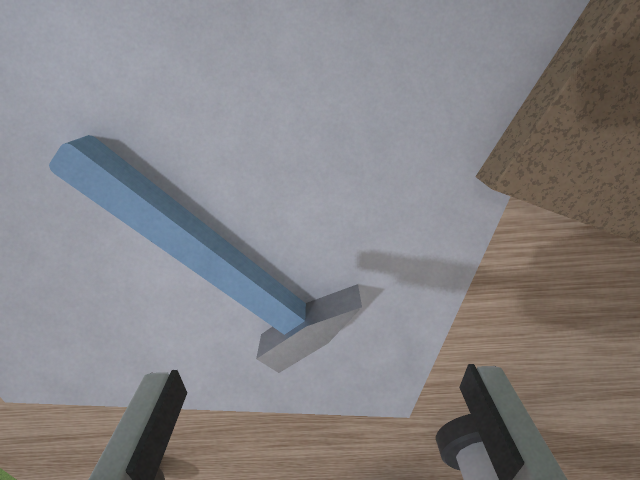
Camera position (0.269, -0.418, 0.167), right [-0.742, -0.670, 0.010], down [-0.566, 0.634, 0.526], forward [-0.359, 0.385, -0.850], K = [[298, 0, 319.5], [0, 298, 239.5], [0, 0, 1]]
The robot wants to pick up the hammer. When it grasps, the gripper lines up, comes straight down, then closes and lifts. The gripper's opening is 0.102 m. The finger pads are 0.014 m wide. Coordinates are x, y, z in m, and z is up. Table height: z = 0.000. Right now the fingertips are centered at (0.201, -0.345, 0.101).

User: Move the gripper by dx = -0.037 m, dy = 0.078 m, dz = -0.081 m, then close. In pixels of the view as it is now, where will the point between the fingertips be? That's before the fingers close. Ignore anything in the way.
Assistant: (286, 345)

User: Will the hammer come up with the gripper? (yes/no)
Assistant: yes

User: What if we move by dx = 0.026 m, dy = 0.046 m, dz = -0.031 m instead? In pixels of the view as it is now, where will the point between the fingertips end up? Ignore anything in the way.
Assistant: (216, 341)

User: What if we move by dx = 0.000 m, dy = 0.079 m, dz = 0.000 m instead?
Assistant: (209, 455)
